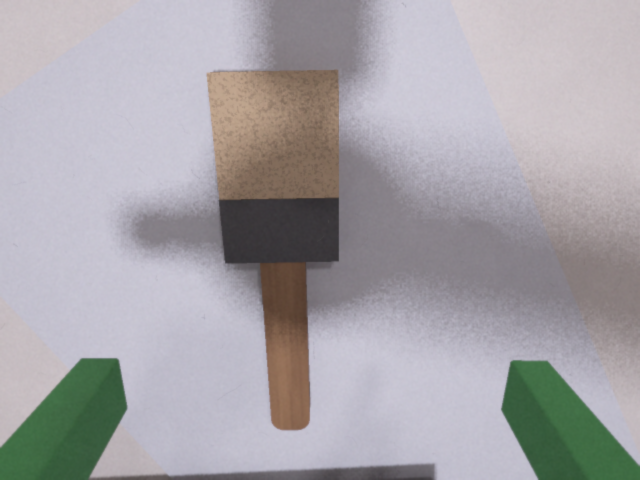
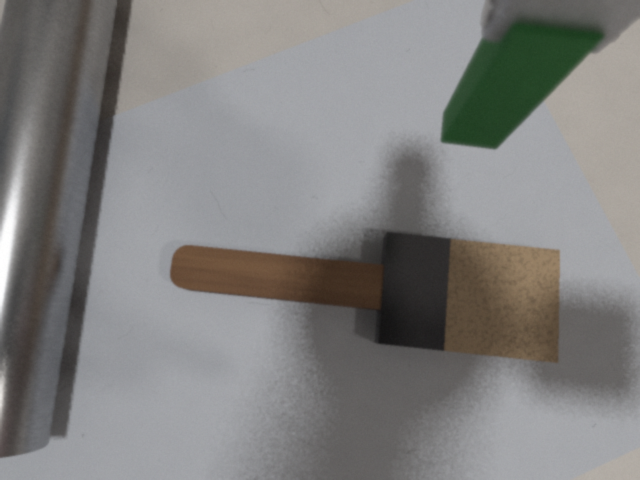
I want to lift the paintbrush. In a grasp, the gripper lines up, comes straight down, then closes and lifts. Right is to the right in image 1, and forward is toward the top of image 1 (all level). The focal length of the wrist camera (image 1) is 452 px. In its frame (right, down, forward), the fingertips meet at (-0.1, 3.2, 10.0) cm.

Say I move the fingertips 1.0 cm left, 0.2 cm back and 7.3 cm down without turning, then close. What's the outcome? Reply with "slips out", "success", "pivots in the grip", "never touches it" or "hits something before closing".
never touches it

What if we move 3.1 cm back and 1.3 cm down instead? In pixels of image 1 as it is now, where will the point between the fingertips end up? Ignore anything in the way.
(315, 445)

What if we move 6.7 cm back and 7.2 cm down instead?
(316, 403)

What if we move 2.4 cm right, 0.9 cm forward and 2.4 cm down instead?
(407, 297)

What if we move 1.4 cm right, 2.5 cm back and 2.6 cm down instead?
(363, 395)

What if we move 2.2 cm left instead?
(213, 385)

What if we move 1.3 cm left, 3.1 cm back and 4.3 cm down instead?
(278, 377)

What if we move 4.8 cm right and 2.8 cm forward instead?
(555, 268)

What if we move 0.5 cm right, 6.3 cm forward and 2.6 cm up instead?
(358, 91)
